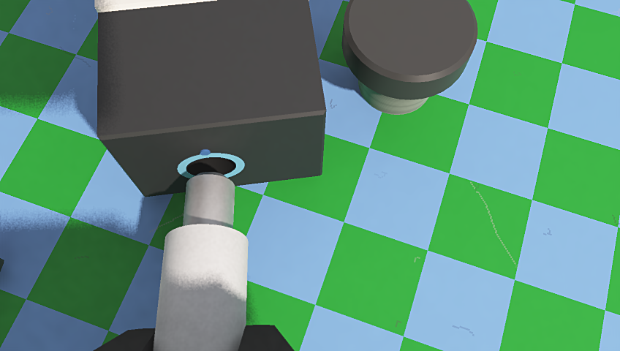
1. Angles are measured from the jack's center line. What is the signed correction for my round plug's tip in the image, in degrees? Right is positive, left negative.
-7°

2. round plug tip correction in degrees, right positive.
-7

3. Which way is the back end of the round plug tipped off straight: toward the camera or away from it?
The back end is tipped toward the camera.

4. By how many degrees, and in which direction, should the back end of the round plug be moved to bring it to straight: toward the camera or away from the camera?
7°, away from the camera
